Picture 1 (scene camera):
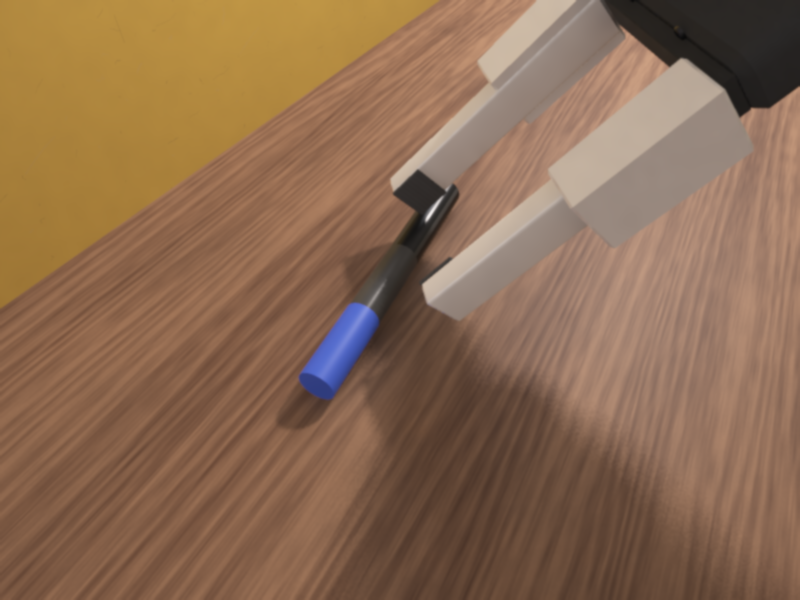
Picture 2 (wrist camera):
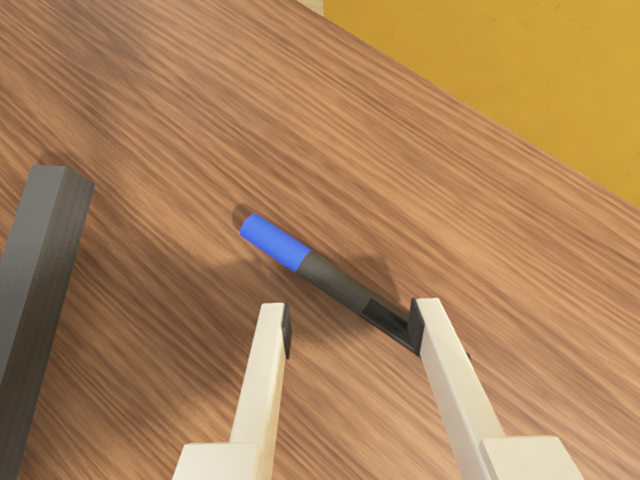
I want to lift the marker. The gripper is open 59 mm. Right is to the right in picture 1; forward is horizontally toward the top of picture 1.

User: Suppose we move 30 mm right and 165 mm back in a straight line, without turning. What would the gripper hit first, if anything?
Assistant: The bar
